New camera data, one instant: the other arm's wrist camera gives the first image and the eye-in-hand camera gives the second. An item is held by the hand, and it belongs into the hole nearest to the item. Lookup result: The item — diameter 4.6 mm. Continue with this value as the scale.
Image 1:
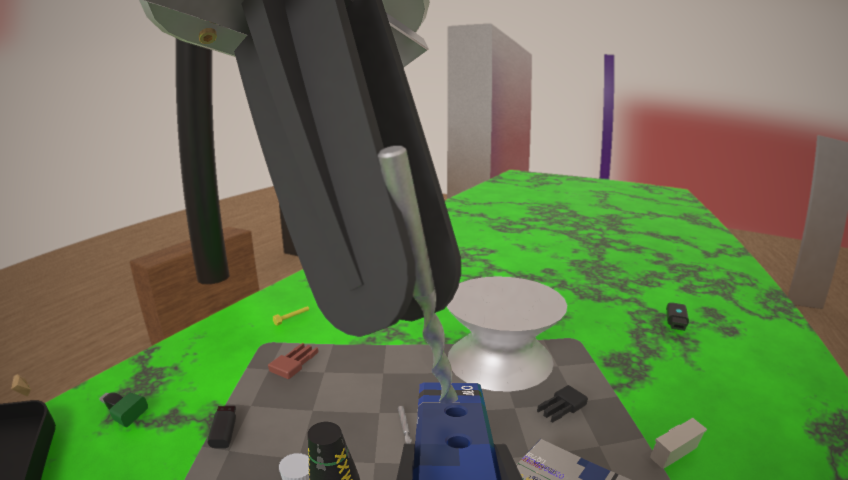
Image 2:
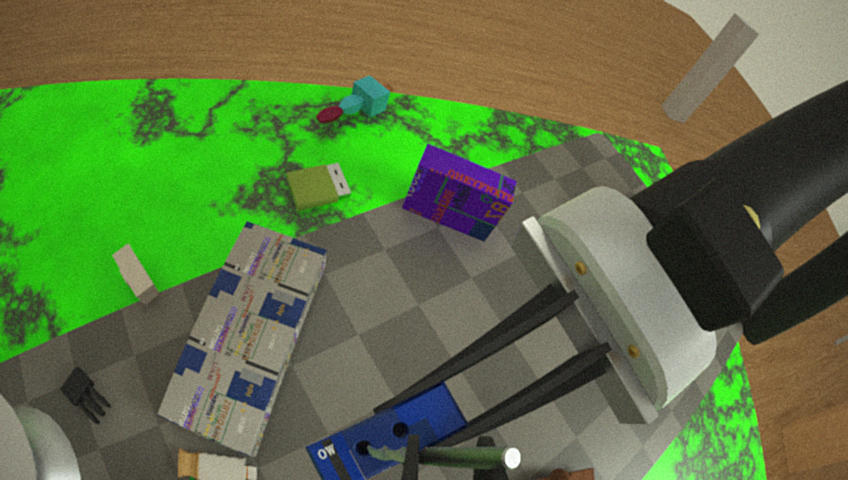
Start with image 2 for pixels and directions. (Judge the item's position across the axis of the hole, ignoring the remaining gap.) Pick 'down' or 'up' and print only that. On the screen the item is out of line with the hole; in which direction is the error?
down
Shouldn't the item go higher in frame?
Yes
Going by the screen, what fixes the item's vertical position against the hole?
Bring it higher
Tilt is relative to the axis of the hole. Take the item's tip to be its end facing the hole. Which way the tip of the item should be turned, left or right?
It should be turned to the right.
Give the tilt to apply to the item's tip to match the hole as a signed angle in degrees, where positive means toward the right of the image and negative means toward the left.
+25°
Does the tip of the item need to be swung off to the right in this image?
Yes.
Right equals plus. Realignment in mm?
-2.9 mm
